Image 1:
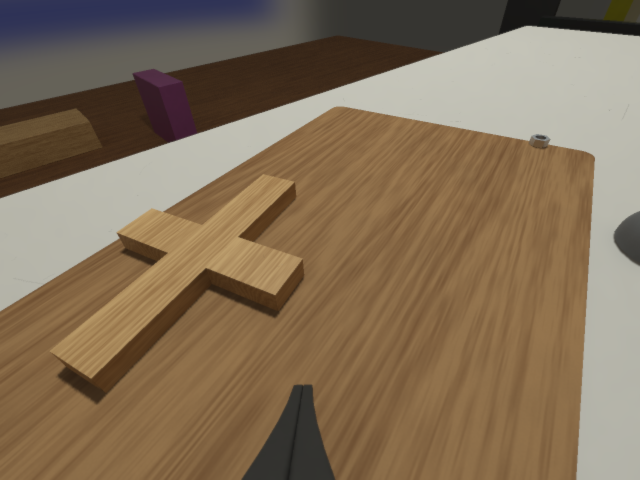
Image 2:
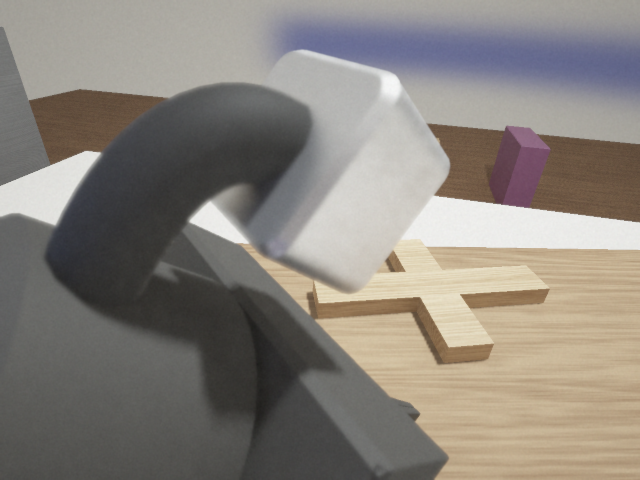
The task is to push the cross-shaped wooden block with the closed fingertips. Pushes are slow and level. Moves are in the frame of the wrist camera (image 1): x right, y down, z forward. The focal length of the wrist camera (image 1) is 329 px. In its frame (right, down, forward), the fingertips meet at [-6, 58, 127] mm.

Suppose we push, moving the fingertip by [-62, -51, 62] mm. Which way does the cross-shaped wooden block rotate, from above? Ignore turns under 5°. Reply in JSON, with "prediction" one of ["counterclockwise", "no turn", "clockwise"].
{"prediction": "no turn"}

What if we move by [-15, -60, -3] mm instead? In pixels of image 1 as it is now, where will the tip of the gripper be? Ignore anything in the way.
[263, 234]

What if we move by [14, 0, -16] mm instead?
[342, 411]

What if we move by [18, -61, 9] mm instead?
[347, 231]

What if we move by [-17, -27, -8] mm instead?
[256, 326]
